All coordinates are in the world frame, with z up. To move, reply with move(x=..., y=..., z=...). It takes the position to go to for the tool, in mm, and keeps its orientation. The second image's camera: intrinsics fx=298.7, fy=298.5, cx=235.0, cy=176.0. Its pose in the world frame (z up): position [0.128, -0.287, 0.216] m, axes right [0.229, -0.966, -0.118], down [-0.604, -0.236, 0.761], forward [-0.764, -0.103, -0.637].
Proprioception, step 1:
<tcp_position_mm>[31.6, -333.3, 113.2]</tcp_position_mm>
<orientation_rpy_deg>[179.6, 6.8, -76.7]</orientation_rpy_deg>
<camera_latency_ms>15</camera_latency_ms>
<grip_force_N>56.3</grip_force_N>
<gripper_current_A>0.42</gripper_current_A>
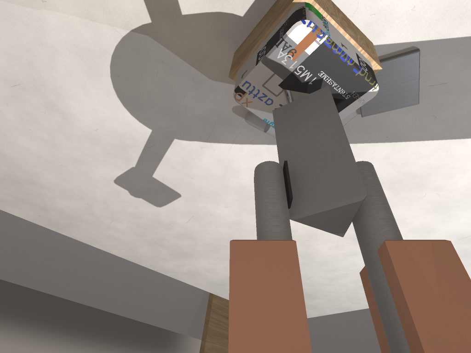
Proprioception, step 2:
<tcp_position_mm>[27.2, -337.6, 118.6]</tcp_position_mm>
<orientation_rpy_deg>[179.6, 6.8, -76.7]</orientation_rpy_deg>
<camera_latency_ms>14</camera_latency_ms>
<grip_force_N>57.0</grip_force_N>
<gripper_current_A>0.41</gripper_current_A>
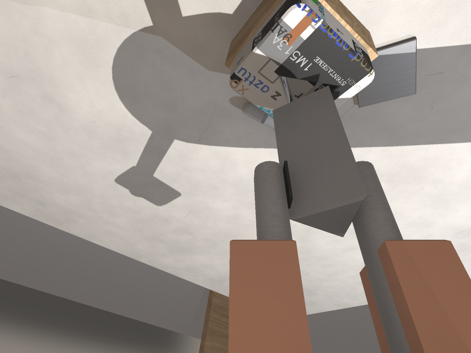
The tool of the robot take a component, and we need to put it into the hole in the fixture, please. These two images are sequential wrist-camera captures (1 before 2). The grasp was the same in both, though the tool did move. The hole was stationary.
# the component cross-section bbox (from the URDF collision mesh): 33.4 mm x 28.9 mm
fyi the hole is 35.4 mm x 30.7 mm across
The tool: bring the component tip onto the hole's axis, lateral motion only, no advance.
move(x=27.1, y=-337.4, z=118.6)
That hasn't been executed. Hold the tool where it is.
move(x=27.2, y=-337.6, z=118.6)
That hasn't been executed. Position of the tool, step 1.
[31.6, -333.3, 113.2]
